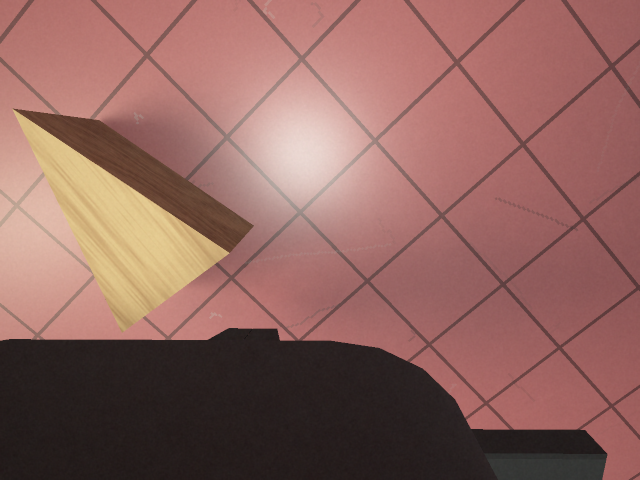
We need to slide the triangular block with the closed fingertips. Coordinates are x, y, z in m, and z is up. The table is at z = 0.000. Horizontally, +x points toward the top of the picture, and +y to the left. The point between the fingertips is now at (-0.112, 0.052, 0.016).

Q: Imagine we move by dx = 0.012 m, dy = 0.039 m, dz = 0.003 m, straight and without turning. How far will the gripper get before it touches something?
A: About 0.017 m

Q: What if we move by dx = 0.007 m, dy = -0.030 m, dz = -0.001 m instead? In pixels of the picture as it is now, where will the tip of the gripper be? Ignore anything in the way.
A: (364, 315)

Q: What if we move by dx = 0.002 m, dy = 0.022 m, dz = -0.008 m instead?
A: (182, 320)

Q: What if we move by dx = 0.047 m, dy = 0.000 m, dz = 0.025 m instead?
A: (219, 172)
